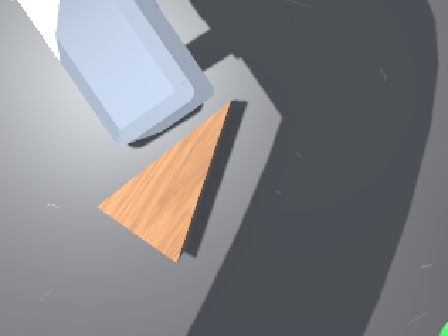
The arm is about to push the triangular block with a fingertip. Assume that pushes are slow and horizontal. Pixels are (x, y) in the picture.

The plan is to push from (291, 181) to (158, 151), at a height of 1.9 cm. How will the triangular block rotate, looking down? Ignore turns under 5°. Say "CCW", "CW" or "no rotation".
CCW

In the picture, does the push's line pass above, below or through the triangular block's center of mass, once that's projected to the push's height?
Above it
